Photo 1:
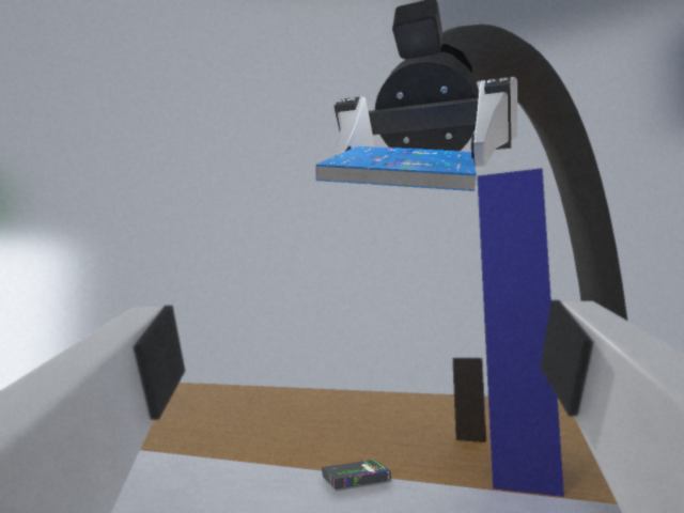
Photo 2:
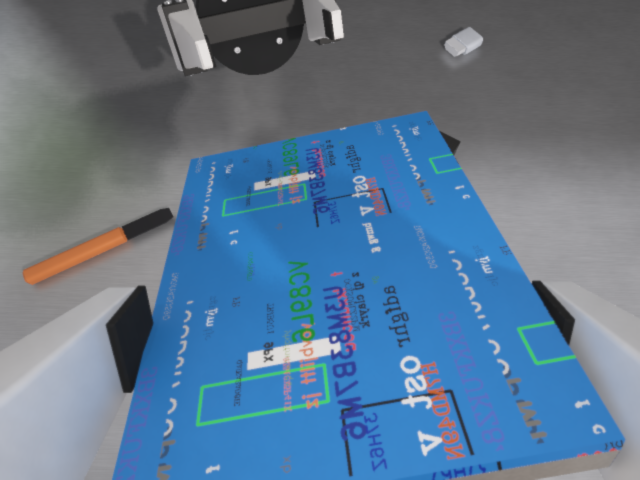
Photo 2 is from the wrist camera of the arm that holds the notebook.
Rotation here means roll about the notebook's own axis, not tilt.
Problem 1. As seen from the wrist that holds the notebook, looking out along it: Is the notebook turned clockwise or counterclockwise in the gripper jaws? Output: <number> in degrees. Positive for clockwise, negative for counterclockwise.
-8.3

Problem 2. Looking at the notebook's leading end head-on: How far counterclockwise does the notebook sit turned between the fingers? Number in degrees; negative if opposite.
-8.3

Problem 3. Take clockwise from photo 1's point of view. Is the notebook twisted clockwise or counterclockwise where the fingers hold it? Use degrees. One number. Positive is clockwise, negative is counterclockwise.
8.3
